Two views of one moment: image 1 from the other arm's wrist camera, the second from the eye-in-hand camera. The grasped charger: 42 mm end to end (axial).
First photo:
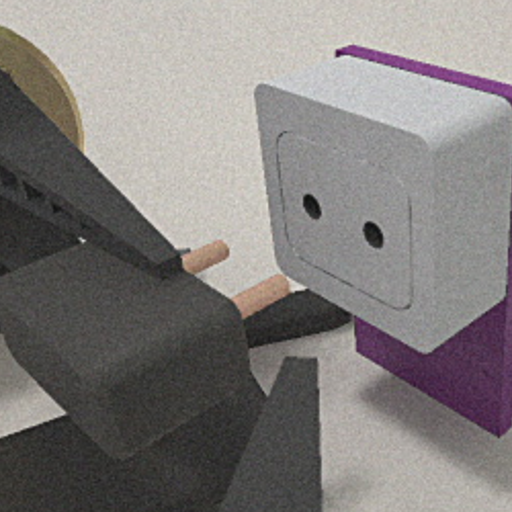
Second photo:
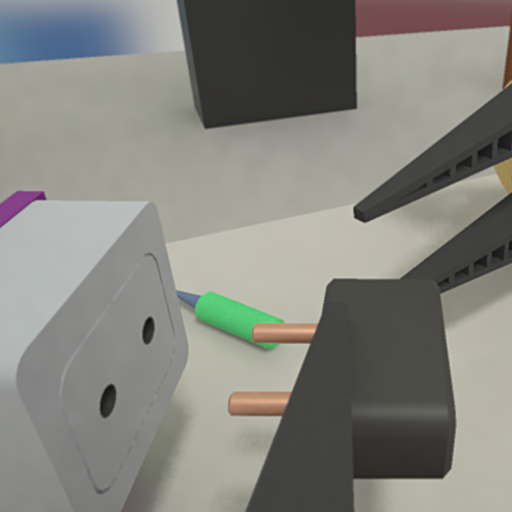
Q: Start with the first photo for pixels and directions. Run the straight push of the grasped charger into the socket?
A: Yes. It's lined up and straight, so guide it straight in.
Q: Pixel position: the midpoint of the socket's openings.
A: [341, 220]
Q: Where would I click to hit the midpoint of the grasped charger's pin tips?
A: [253, 264]
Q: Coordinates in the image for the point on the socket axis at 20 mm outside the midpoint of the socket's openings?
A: [267, 258]
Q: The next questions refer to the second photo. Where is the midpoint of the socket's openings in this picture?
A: [130, 362]
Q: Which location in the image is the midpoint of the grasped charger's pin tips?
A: [242, 365]
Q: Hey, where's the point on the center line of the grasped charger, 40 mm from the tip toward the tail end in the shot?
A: [436, 367]
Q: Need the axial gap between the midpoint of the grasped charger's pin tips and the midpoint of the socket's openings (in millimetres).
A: 23 mm
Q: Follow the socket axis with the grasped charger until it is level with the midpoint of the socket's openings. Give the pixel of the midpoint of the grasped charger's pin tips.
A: [129, 365]
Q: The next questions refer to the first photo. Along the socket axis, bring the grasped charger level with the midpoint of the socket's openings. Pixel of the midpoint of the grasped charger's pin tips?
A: [340, 220]
